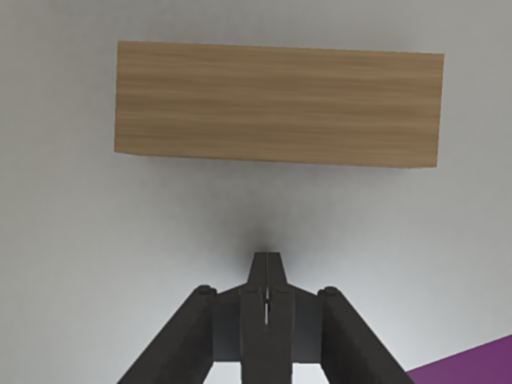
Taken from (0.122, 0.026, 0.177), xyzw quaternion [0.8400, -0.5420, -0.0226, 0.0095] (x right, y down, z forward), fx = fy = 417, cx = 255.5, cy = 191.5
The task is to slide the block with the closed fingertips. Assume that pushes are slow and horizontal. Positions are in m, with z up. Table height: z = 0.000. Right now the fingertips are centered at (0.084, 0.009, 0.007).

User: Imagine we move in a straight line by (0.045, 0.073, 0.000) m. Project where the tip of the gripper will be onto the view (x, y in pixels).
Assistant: (149, 103)

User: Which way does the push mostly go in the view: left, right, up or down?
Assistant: up

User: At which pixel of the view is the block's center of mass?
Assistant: (275, 110)

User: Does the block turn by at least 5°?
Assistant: Yes.
